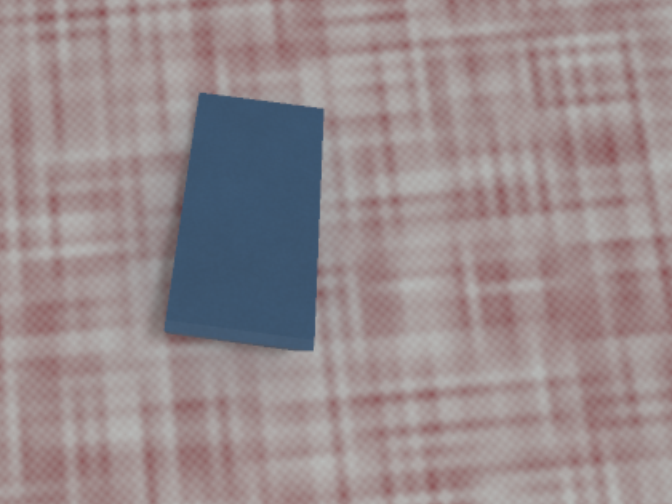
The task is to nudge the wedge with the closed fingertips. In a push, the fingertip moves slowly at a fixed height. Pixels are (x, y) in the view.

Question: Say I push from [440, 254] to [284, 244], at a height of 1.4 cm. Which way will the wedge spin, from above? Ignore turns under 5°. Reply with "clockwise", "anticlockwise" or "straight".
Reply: straight
